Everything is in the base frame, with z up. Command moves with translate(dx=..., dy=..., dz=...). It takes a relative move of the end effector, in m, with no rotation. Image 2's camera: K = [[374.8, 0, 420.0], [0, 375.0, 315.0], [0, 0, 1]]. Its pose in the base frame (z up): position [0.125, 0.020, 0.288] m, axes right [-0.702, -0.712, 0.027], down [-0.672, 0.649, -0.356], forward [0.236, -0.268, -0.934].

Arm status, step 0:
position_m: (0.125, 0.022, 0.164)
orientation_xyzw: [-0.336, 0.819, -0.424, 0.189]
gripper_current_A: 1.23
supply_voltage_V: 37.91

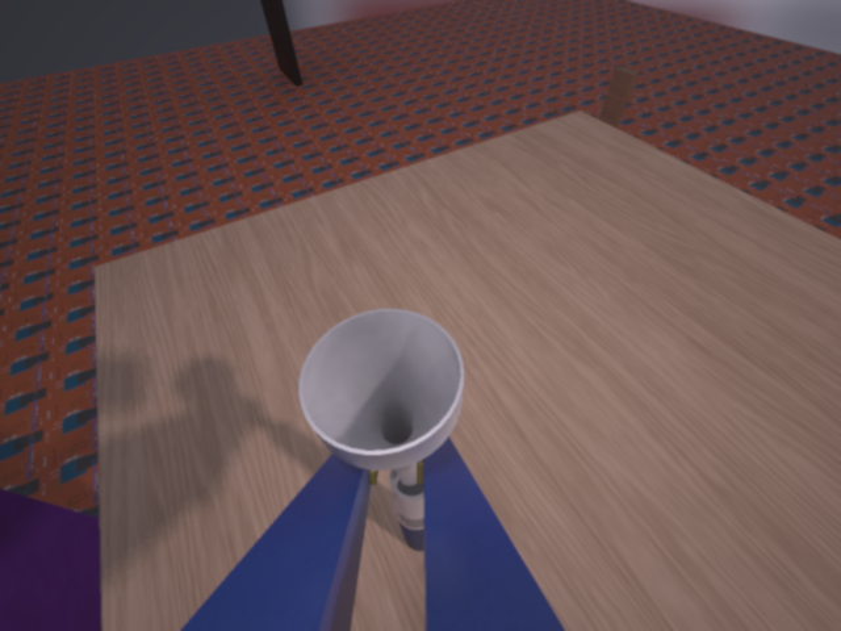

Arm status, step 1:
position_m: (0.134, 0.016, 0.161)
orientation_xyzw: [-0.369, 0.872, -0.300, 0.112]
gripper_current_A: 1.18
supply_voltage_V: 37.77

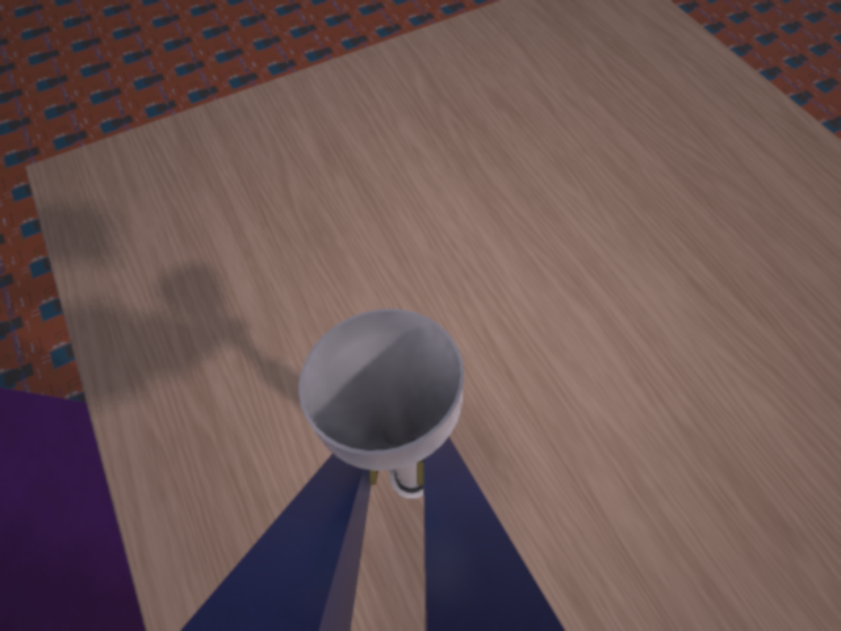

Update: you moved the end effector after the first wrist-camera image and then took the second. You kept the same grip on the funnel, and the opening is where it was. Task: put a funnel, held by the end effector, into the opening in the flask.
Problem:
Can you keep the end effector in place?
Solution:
translate(dx=0.000, dy=0.000, dz=0.000)
